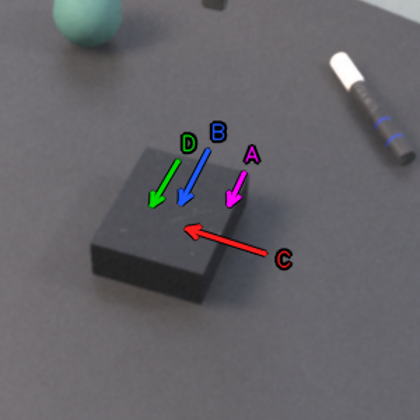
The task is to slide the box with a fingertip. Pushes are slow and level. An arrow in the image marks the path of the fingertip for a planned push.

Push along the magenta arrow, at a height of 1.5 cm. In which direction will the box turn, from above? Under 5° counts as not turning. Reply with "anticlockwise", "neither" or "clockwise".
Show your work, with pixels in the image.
The push goes from (244, 173) to (229, 204).
In the image, it goes mostly down.
The center of mass is at (172, 222).
The push's line passes right of the center of mass.
Pushing down, right of the center of mass, turns it clockwise.
Answer: clockwise
